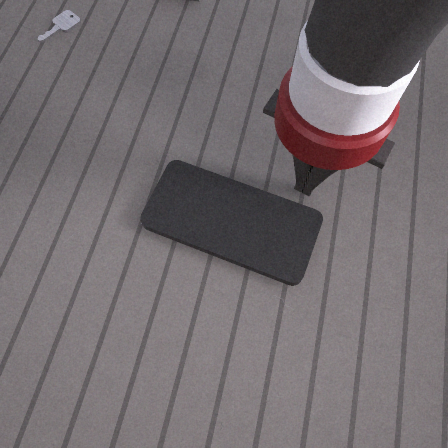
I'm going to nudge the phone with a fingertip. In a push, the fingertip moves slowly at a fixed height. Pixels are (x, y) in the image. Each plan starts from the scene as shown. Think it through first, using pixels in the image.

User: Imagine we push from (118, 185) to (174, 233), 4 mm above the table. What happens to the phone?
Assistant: Center of mass: (231, 219)
Looking along the push, its line passes 40 mm right of the center of mass.
Pushing on the right turns it counterclockwise.
Answer: It slides, and turns counterclockwise by about 15° (seen from above).

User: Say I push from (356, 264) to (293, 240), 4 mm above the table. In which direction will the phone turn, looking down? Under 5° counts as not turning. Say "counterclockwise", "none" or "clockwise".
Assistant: Center of mass: (231, 219)
Looking along the push, its line passes 2 mm right of the center of mass.
That leaves almost no lever to turn it.
Answer: none
